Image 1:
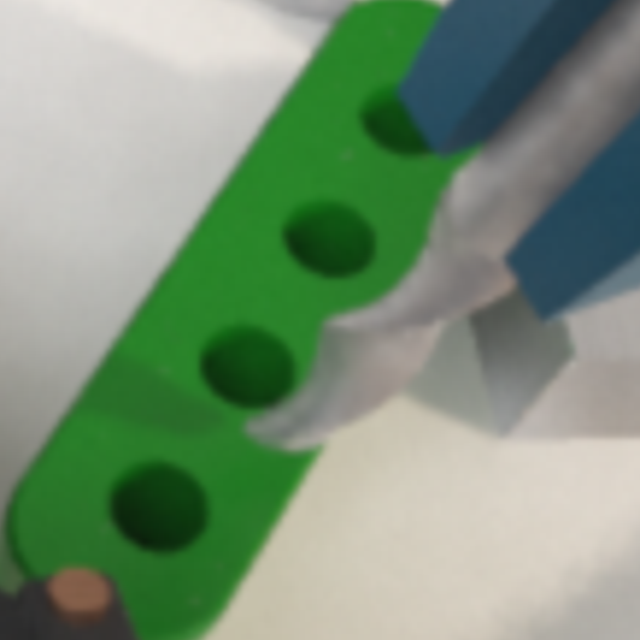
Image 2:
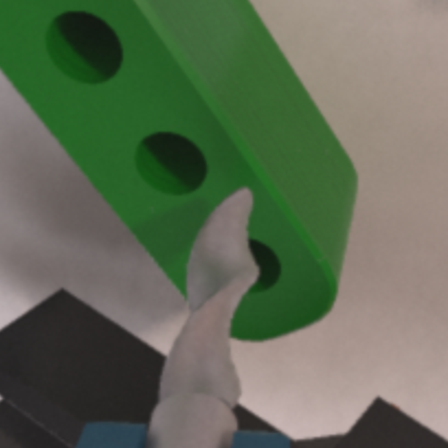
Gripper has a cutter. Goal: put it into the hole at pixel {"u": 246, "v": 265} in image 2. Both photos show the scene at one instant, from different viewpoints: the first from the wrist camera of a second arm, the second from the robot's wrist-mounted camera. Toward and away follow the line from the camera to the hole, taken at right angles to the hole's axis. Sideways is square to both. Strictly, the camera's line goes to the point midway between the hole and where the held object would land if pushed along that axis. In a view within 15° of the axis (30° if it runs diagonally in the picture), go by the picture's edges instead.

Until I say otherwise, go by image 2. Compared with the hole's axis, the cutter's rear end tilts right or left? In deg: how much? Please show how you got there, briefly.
Leading end at (234, 213)
30 mm back along its center line: (206, 358)
If it were straight, that would be at (181, 366)
The difference has a component of 21.9 px right
At about 9.1 px/mm, that's 21.9 / 9.1 = 2.4 mm
Its rear end leans asin(2.4 / 30) = 5° that way, so its leading end points left
Final answer: 5° right
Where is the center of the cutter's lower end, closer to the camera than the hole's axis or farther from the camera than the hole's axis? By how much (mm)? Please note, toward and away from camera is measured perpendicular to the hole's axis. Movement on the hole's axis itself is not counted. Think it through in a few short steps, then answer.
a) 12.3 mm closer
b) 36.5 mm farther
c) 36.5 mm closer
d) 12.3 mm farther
Image 2: leading end at (234, 213), hole at (246, 265)
Image 1: leading end at (287, 430), hole at (158, 506)
Let g be the gap along the axis, d the offset away from image 2's camera, and s the offset to the right in image 2
s ≈ -3.9 mm
In image 2 it looks -6.1 mm out along the axis: 0.63 g + 0.78 d + 0.02 s = -6.1
In image 1 it looks 12.1 mm out along the axis: 0.47 g - 0.55 d - 0.69 s = 12.1
Solving: g = 5.6 mm, d = -12.3 mm
Final answer: a
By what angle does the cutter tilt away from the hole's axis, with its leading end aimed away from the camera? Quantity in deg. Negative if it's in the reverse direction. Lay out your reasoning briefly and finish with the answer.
If it were straight, the cutter would be seen about 37° from end-on
It's seen about 33° from end-on
Its rear end leans 37 - 33 = 4° closer to the camera, so its leading end points farther from the camera
Final answer: 4
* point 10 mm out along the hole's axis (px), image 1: (183, 461)
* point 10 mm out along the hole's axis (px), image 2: (233, 309)
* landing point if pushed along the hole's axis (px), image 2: (242, 190)
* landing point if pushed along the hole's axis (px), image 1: (270, 456)
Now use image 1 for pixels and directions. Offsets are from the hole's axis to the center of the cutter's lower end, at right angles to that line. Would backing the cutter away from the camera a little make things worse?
Yes
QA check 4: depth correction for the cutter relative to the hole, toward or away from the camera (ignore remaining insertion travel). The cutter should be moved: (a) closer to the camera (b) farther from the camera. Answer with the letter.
a
